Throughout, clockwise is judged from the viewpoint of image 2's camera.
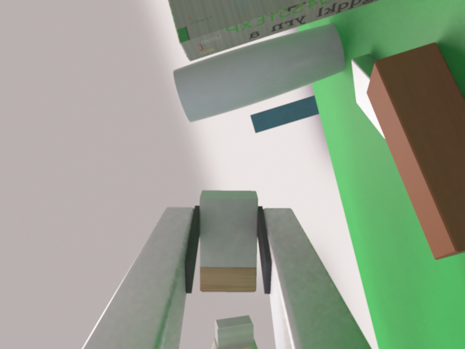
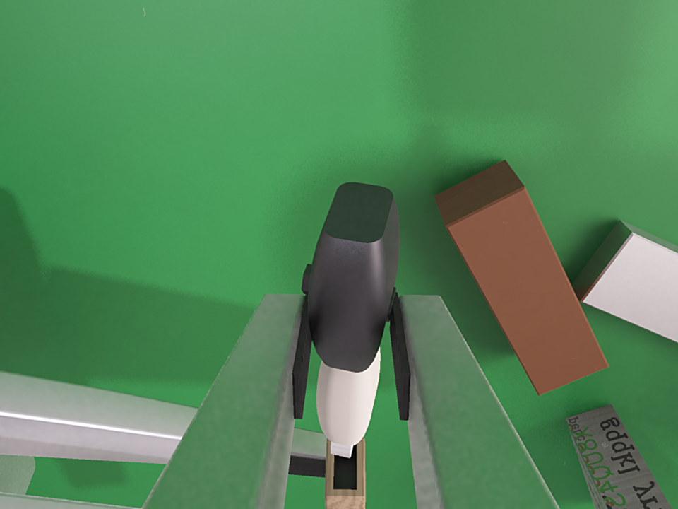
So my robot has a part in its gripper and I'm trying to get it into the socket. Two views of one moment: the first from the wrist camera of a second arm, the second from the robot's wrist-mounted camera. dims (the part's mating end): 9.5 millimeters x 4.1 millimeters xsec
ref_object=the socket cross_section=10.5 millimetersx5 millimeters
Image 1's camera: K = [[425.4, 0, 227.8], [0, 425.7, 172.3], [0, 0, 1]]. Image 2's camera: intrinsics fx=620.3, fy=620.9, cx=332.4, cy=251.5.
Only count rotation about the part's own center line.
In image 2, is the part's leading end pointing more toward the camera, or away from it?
Away
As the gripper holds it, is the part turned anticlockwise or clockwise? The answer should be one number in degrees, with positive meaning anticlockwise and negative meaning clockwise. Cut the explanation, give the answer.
-11.9
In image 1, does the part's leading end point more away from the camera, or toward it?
Toward
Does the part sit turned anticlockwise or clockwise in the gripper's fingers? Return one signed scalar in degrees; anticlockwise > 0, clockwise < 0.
-11.9
